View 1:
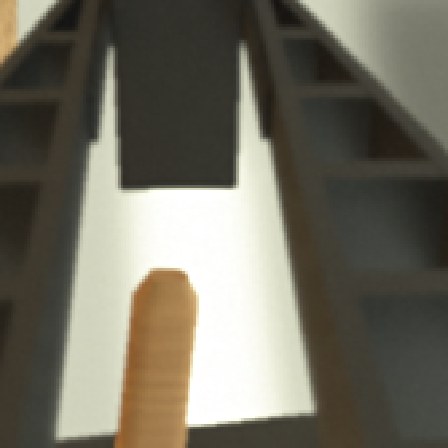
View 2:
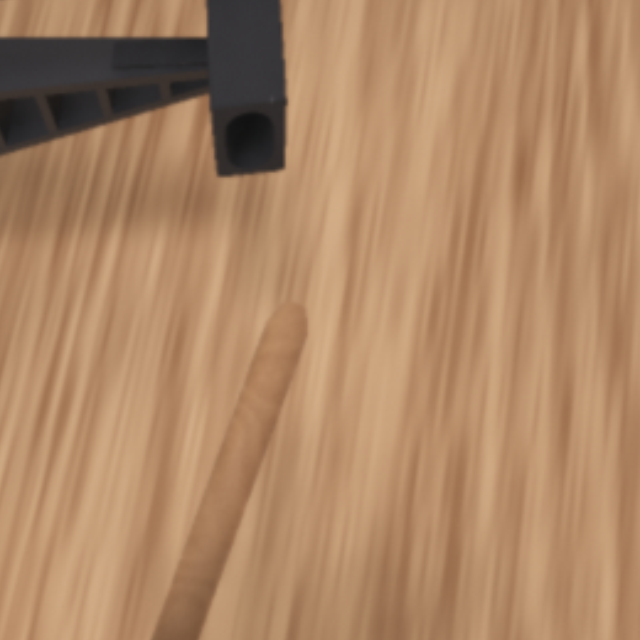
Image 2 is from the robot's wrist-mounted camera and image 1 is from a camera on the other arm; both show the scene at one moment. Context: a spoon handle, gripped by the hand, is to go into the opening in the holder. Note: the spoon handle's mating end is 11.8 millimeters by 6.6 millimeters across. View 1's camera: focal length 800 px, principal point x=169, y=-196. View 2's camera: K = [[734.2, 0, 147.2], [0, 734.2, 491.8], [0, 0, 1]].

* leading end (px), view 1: x=168, y=274
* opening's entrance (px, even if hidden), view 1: x=177, y=159
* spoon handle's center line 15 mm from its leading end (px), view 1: x=159, y=363
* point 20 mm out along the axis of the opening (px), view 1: x=178, y=257
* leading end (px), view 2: x=292, y=310
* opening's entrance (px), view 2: x=249, y=141
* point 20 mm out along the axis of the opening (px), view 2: x=254, y=249
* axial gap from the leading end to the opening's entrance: 30.3 mm
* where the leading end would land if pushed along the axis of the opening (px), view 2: x=282, y=145
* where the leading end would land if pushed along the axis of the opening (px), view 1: x=166, y=133
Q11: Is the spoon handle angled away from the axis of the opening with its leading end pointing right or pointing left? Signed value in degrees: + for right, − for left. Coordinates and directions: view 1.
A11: 7
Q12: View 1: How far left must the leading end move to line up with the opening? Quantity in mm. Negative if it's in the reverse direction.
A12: -1.7
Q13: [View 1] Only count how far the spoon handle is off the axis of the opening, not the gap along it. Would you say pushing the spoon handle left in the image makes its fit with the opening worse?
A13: Yes
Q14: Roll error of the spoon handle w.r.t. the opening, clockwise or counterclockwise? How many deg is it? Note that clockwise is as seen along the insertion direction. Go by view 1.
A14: 9 degrees clockwise
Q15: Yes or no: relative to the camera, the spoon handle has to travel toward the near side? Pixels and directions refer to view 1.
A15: Yes
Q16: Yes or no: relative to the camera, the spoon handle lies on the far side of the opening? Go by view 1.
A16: Yes
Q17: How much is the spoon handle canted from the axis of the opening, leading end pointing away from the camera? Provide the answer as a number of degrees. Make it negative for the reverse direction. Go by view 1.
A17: 22
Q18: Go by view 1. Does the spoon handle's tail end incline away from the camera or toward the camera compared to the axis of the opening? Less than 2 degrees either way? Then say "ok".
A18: toward
